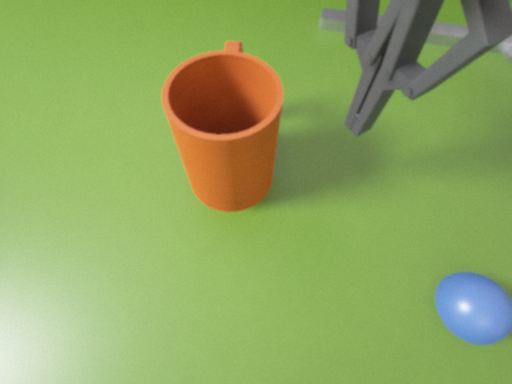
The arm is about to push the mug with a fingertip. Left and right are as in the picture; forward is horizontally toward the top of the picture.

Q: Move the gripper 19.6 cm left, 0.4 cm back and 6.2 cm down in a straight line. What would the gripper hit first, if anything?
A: The mug
